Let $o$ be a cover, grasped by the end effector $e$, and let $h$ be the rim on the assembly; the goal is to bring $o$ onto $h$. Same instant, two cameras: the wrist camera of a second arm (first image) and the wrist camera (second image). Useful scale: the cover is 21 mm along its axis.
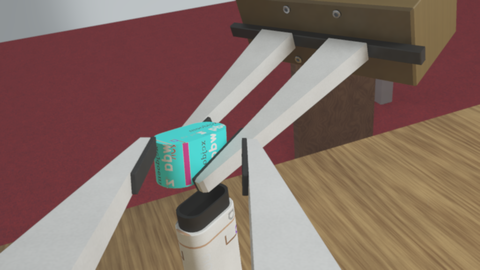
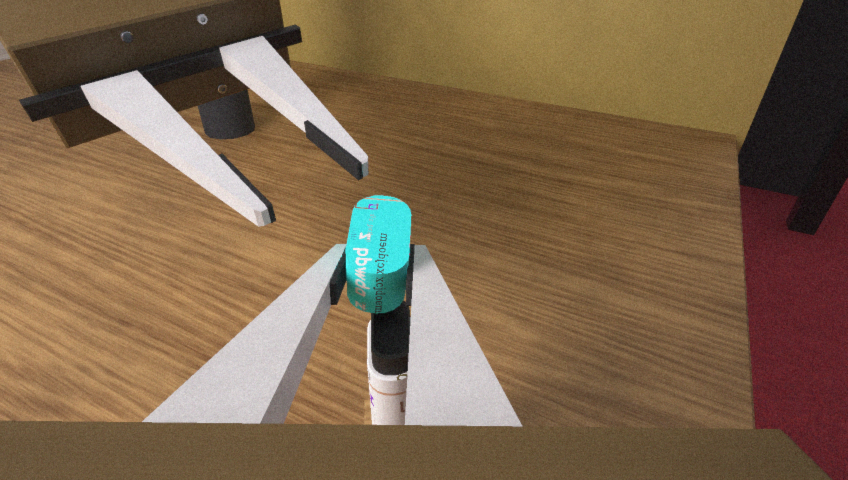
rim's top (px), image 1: [202, 199]
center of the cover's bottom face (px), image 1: [193, 173]
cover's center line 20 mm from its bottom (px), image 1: [190, 134]
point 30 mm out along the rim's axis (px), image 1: [194, 149]
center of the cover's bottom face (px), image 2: [378, 271]
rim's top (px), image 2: [391, 326]
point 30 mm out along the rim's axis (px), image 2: [388, 264]
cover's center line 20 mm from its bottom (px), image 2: [379, 233]
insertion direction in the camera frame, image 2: [-0.01, 0.82, 0.57]
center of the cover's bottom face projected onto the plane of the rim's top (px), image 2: [380, 314]
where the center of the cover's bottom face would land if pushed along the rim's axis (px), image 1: [199, 208]
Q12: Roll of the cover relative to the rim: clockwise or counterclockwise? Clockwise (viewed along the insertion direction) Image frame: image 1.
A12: clockwise
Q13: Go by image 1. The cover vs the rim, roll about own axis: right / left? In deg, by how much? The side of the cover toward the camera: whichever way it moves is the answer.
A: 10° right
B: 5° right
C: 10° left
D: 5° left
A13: D
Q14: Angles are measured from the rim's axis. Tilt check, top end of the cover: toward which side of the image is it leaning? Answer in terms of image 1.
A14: Right
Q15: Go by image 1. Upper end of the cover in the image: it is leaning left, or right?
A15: right
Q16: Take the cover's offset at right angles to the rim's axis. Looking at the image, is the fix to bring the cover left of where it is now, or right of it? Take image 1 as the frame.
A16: The fix is to bring it right.
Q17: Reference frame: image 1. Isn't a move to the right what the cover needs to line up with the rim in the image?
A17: Yes
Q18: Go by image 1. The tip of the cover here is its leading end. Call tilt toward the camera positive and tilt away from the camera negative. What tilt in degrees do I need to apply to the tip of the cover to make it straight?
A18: -10°
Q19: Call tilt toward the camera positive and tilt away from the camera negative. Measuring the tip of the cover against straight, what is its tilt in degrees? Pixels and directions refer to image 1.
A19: +10°
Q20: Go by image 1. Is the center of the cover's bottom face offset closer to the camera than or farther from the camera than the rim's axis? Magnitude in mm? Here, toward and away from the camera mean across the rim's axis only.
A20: closer, 7.6 mm
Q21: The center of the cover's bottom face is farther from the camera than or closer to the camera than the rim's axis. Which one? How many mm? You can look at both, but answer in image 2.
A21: farther, 6.9 mm
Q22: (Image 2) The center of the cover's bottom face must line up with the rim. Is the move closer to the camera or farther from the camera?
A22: closer
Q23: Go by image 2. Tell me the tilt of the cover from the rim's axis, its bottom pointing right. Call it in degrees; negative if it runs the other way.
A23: -4
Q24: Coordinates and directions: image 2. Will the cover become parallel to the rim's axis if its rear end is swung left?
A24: yes
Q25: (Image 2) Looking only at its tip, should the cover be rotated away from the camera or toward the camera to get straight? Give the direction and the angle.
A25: Toward the camera, 10°
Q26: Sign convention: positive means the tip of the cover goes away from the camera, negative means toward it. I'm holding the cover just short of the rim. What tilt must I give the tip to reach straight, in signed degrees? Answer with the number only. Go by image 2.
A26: -10
